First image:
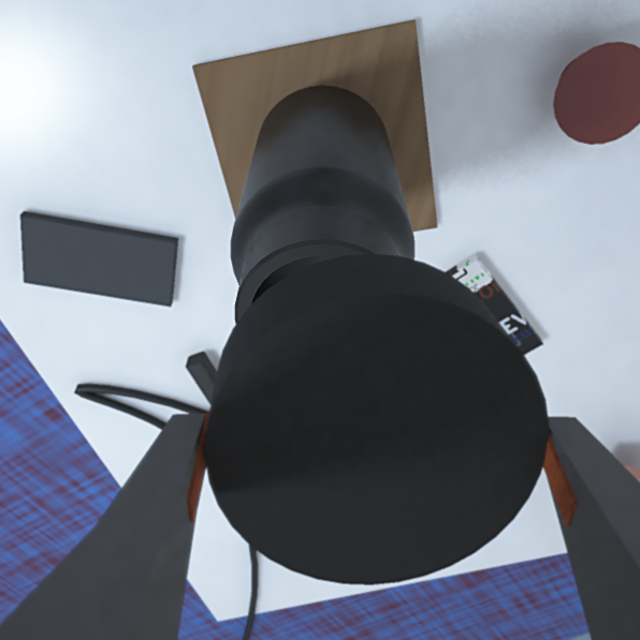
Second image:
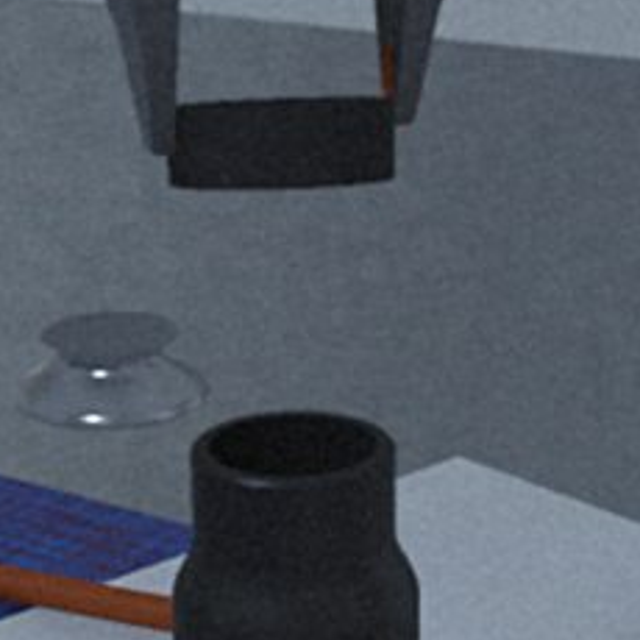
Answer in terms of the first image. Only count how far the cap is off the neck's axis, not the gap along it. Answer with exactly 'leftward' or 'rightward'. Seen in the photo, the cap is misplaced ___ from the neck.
rightward
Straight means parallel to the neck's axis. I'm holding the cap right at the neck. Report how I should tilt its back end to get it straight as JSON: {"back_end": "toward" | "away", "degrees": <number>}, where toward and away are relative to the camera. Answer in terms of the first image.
{"back_end": "away", "degrees": 10}
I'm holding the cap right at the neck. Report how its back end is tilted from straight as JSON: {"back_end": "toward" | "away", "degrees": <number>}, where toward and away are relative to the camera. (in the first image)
{"back_end": "toward", "degrees": 10}
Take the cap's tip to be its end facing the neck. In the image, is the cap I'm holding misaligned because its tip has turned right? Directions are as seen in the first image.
No
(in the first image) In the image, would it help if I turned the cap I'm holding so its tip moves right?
Yes
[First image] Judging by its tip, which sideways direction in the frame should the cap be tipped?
Right
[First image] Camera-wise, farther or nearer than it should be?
Nearer
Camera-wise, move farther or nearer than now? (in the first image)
Farther
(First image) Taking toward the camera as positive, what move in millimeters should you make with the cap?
-19.0 mm
